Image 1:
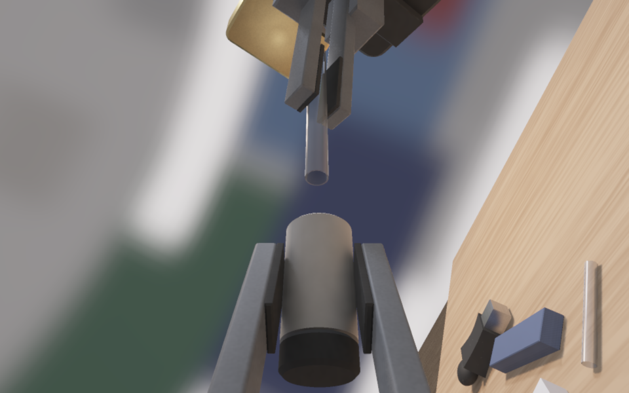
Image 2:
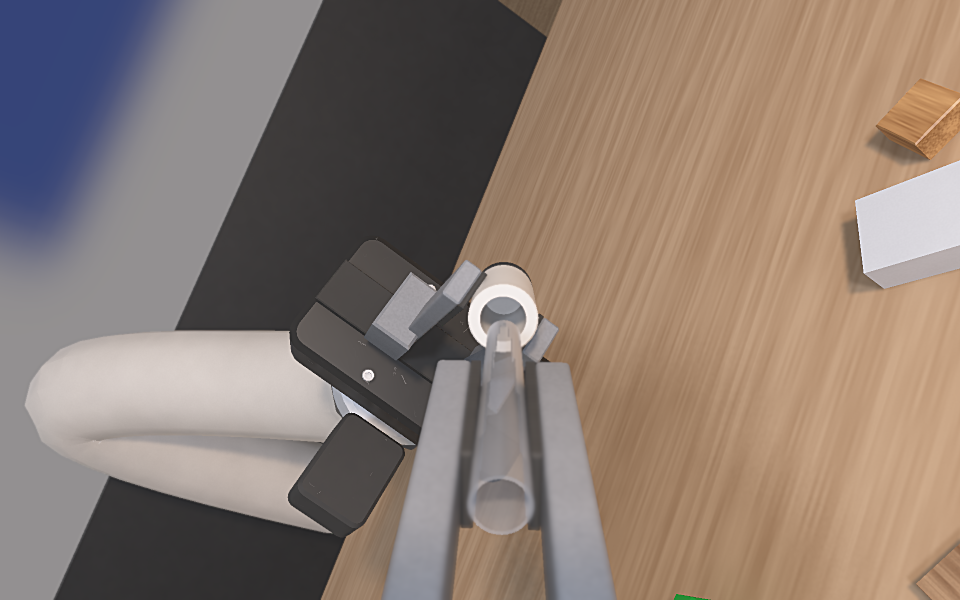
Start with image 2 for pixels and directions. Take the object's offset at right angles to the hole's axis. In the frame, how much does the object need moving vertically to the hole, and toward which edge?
1.5 mm, toward the bottom edge

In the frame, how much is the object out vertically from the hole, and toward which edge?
1.5 mm, toward the top edge
